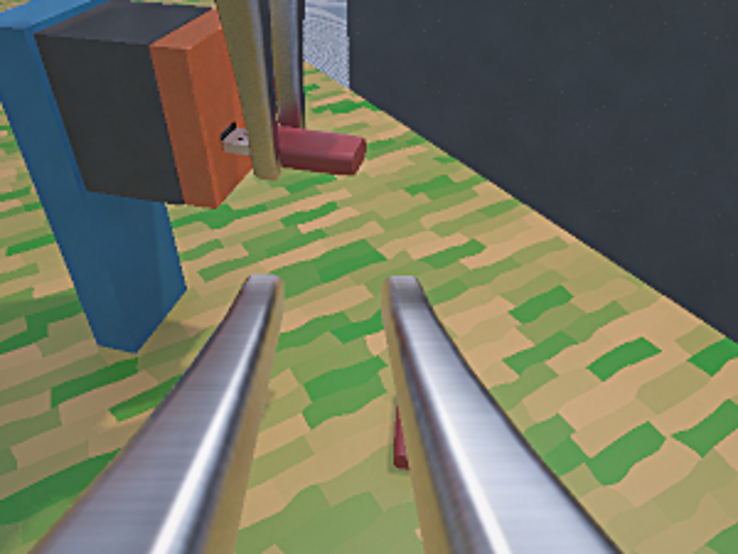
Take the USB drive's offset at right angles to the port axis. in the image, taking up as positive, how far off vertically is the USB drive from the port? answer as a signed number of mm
-2.2 mm
